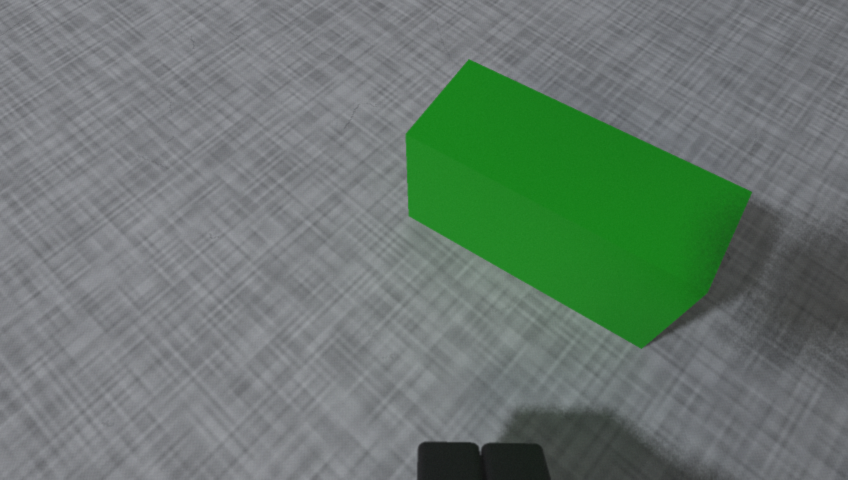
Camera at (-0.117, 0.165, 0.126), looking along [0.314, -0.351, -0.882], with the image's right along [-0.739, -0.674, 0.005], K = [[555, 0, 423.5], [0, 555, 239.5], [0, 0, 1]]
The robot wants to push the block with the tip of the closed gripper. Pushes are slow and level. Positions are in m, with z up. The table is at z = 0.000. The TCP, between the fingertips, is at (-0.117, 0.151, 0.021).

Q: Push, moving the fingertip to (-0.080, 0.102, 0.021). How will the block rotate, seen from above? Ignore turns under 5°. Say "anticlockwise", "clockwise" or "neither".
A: clockwise
